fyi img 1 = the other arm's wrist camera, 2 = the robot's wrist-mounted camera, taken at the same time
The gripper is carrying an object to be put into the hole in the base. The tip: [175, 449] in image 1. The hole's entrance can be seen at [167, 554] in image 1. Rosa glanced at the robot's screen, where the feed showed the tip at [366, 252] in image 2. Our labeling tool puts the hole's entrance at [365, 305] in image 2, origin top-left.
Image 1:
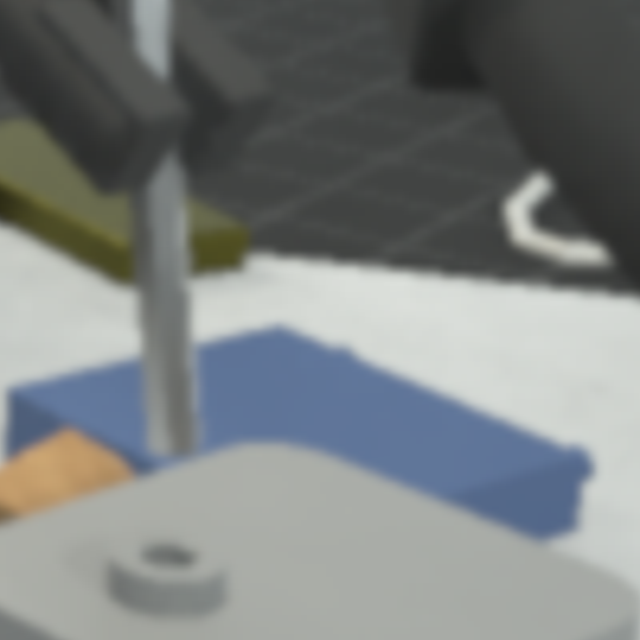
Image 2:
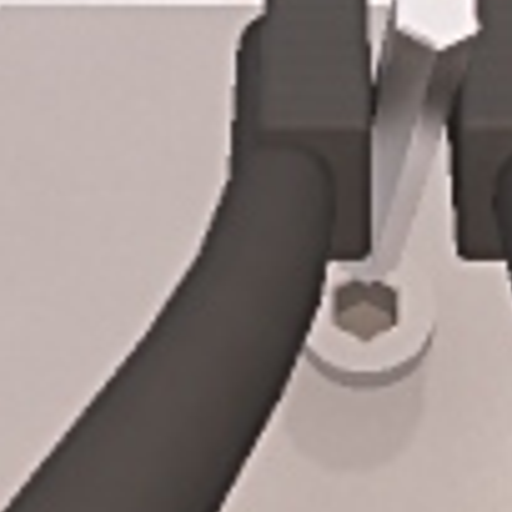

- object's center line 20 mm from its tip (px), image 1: [160, 260]
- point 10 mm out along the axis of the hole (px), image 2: [366, 260]
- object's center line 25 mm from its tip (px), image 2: [394, 156]
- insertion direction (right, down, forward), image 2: [0.00, 0.46, 0.89]
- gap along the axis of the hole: 11.5 mm
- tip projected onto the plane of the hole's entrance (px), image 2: [365, 304]
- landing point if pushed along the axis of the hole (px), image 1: [168, 554]

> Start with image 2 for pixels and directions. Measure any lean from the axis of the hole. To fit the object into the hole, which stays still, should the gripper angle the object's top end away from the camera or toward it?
Angle the top end 7.1 degrees away from the camera.

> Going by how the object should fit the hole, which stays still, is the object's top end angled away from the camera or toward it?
The top end is angled 7.1 degrees toward the camera.

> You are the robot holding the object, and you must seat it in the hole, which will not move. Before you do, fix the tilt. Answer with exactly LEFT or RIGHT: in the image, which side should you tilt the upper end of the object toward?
LEFT

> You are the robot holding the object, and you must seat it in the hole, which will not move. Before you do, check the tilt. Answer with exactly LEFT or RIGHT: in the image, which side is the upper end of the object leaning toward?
RIGHT

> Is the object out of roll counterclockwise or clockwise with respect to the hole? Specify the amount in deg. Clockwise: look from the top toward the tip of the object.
0.3 degrees counterclockwise

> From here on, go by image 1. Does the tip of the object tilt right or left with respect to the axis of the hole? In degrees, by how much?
7.9 degrees right

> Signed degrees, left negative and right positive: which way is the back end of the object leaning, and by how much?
-7.9°

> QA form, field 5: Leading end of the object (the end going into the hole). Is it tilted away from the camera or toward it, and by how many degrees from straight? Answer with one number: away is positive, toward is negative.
-1.8°
